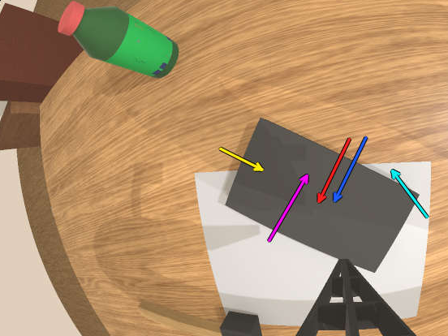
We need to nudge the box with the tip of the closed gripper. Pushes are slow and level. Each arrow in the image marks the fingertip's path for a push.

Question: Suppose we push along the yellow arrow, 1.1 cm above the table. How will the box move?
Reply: It slides along with almost no turn.
